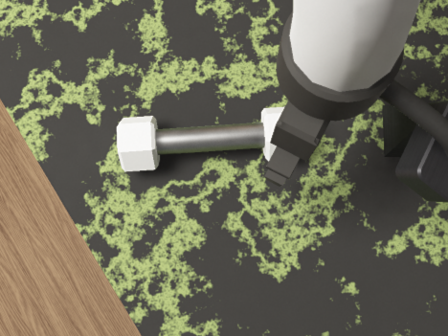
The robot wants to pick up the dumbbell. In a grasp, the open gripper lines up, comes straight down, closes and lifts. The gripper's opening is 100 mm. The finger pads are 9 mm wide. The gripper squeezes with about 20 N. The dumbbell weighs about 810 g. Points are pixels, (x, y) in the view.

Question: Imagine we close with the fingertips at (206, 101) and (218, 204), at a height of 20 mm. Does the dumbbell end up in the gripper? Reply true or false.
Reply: true
